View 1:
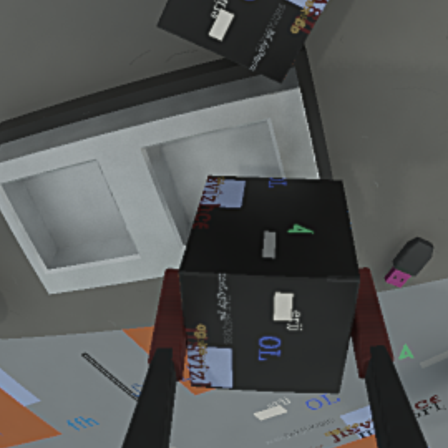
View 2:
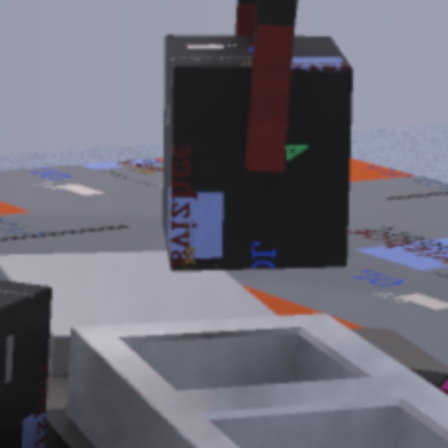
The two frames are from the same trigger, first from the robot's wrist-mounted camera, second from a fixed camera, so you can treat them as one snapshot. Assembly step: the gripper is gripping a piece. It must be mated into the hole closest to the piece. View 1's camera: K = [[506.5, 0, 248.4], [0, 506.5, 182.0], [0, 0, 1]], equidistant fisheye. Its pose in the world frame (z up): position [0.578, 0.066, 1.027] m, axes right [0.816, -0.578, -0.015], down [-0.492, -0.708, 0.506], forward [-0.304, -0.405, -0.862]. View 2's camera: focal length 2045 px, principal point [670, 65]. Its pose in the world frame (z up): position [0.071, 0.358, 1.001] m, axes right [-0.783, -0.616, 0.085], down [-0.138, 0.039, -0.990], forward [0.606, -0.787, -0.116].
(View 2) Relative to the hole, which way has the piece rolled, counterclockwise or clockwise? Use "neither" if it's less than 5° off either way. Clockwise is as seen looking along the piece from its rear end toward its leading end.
Clockwise

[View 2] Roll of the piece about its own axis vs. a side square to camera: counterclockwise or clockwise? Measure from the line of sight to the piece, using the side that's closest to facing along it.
Counterclockwise

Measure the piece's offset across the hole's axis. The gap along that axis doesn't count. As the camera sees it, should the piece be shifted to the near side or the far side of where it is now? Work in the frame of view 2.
the near side

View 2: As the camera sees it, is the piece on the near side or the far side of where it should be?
the far side

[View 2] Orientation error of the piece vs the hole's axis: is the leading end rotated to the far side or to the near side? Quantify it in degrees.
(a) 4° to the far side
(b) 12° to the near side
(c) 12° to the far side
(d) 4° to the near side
a

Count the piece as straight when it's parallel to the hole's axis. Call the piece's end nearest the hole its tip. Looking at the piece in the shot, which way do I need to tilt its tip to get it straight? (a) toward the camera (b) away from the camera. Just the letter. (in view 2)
a
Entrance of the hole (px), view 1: [221, 189]
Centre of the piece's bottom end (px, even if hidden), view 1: [273, 233]
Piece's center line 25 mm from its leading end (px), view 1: [271, 273]
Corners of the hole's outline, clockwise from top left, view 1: [144, 150], [267, 121], [293, 226], [183, 247]
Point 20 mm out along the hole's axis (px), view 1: [218, 216]
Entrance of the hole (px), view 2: [243, 356]
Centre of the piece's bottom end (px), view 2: [252, 246]
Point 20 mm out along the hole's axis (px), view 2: [247, 287]
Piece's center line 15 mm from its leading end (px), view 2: [253, 195]
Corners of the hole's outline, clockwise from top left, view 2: [124, 338], [298, 328], [364, 375], [180, 388]
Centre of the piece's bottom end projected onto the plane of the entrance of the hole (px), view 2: [246, 336]
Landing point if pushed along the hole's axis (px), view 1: [271, 195]

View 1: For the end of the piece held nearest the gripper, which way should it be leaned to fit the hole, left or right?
right

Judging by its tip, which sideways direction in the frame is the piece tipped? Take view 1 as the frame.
Right
